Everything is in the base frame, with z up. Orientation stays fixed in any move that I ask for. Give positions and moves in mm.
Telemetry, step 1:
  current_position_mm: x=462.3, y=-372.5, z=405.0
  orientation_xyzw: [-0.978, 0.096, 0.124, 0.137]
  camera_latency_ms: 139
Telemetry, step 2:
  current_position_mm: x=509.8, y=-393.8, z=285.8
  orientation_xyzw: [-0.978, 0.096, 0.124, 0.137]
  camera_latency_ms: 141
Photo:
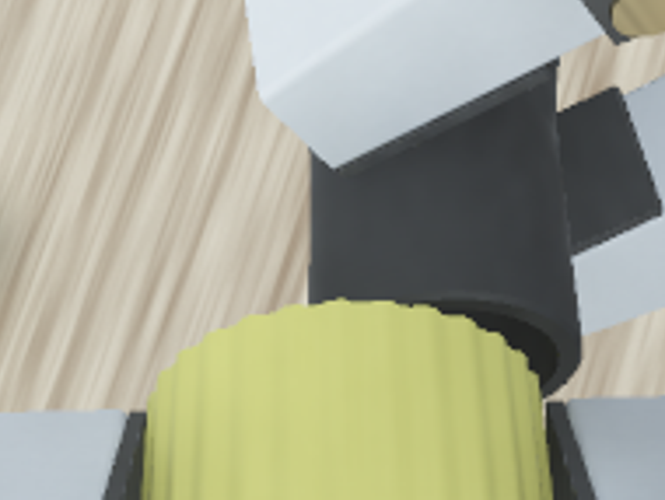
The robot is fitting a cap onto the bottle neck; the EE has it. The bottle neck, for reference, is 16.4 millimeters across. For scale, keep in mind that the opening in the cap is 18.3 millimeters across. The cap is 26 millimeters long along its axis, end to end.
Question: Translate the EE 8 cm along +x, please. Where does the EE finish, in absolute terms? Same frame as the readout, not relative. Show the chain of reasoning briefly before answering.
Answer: Now at x=509.8, y=-393.8, z=285.8
Move by x=80.0, y=0.0, z=0.0
x: 509.8 + 80.0 = 589.8
y: -393.8 + 0.0 = -393.8
z: 285.8 + 0.0 = 285.8
Answer: x=589.8, y=-393.8, z=285.8

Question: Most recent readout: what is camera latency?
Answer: 141 ms
